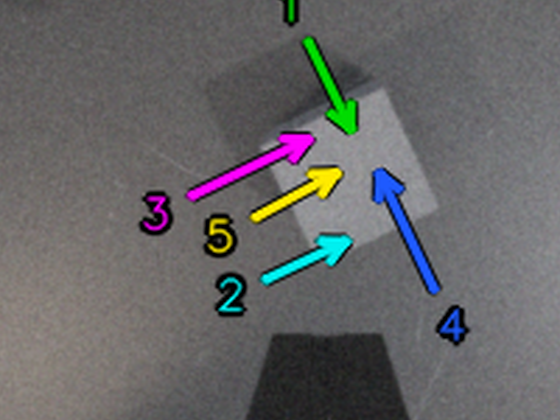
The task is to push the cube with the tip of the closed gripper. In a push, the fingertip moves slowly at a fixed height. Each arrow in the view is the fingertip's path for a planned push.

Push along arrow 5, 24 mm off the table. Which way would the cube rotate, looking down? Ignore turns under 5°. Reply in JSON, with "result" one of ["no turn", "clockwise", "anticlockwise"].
{"result": "no turn"}
